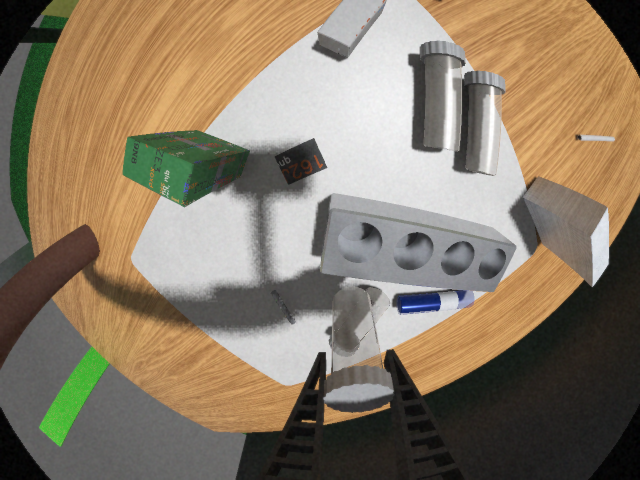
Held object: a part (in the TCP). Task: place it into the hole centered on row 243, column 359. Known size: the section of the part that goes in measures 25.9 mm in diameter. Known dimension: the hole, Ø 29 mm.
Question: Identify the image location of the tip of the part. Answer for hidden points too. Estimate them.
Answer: (351, 300)

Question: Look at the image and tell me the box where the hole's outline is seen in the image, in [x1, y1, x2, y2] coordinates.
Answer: [337, 222, 382, 262]

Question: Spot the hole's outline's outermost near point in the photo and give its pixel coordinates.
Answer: (357, 222)

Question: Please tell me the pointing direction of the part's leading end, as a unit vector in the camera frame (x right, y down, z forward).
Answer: [0.06, -0.40, 0.91]

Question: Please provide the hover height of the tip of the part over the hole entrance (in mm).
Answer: 9.9

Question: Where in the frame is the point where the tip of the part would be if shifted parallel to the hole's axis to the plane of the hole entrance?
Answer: (350, 291)

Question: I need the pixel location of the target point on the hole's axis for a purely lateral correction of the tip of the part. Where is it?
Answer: (361, 251)

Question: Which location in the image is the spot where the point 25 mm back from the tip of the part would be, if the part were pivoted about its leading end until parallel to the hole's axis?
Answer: (353, 328)

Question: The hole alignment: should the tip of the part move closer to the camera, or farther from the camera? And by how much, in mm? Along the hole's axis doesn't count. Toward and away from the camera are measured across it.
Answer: 38.1 mm closer

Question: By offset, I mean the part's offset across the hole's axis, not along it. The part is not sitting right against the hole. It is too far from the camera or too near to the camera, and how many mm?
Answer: Too far from the camera, by 38.1 mm.

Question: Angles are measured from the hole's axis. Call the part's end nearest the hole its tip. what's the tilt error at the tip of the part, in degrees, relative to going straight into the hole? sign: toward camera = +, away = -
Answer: -2°

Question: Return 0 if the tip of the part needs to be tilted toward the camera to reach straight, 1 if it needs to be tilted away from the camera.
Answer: 0

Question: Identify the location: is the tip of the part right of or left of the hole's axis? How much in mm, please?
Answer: 10.3 mm left
